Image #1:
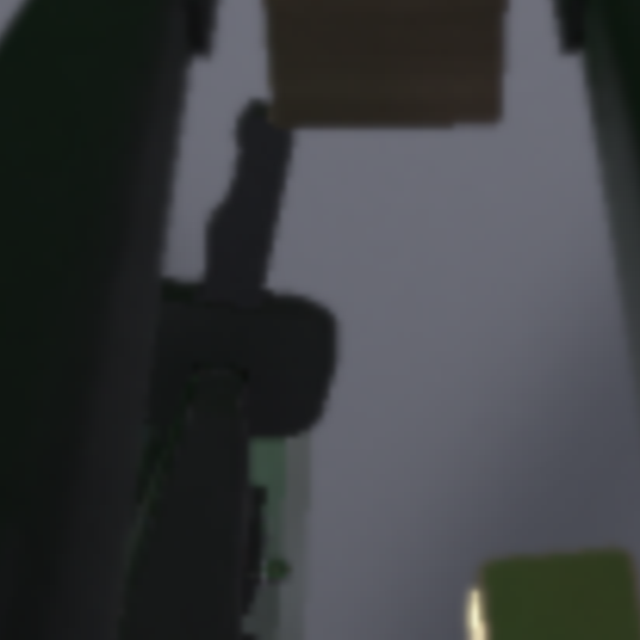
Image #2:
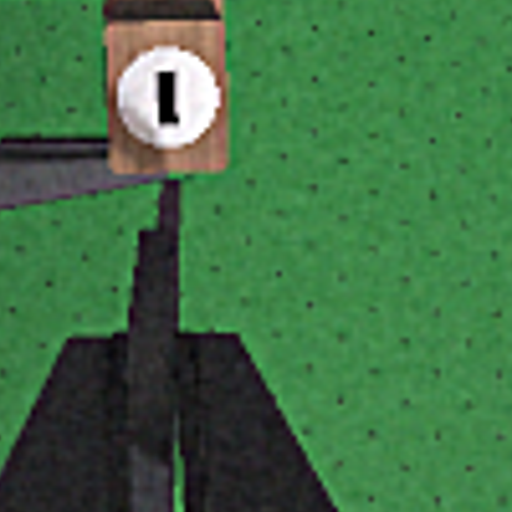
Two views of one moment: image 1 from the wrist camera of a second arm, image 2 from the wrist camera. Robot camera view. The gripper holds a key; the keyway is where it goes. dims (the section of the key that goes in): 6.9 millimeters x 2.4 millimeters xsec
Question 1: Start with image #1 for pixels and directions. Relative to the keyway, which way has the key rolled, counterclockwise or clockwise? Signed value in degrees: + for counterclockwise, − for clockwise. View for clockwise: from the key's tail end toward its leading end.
0
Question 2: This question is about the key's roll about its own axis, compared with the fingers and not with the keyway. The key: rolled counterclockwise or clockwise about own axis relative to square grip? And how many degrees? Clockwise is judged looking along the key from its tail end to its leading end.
0°
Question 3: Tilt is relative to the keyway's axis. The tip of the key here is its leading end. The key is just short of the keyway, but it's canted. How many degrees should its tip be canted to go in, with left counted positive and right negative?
+10°
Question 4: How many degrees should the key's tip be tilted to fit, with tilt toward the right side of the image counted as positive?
-10°
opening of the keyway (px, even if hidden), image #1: (386, 69)
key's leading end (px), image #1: (261, 107)
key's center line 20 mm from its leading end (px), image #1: (237, 243)
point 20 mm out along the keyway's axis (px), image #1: (388, 207)
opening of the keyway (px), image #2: (167, 97)
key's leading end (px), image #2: (172, 194)
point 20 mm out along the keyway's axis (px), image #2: (169, 129)
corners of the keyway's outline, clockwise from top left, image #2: (156, 70), (176, 70), (178, 124), (157, 125)
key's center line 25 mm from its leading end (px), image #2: (163, 292)
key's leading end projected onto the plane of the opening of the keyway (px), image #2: (171, 183)
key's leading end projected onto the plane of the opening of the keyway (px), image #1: (258, 67)
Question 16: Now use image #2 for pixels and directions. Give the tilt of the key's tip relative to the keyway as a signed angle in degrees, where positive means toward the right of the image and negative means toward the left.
+3°
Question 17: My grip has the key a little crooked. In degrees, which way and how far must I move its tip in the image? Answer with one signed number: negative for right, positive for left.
3°
